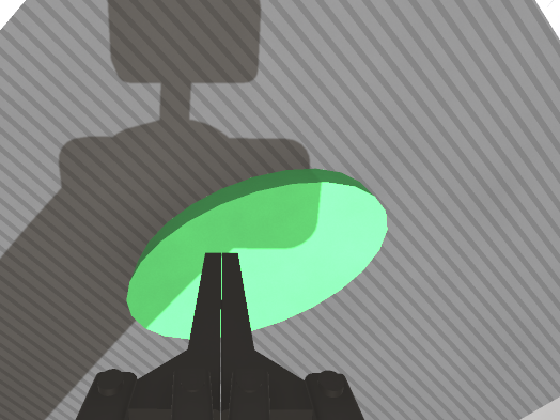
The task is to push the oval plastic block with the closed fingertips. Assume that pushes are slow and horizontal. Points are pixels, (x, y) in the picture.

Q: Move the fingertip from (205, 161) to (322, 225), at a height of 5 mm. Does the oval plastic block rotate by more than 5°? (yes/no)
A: yes
